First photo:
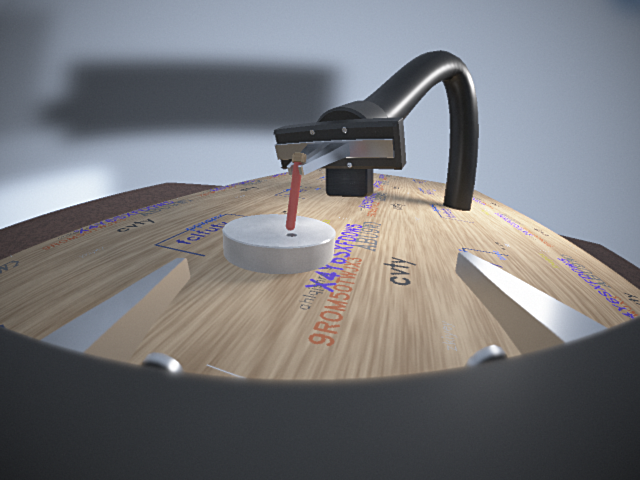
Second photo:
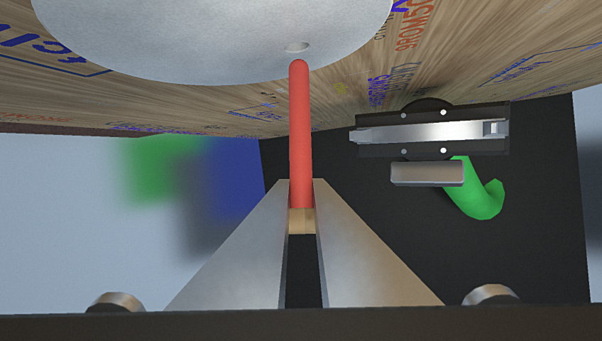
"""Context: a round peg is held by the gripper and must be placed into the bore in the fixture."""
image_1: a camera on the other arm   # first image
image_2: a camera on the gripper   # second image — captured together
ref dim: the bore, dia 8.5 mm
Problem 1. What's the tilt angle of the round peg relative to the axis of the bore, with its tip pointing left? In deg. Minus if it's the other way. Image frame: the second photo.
-5
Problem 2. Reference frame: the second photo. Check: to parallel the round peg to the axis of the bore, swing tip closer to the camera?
Yes
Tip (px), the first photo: [289, 230]
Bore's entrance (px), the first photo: [291, 234]
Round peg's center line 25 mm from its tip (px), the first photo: [293, 198]
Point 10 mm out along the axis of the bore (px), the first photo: [291, 222]
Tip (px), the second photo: [298, 61]
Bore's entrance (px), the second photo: [297, 47]
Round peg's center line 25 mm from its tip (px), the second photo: [299, 124]
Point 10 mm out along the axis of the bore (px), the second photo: [300, 76]
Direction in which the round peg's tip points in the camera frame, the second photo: [-0.02, -0.97, 0.25]
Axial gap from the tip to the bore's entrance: 3.9 mm
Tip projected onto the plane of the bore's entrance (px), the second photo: [297, 50]
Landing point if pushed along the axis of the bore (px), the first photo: [289, 235]
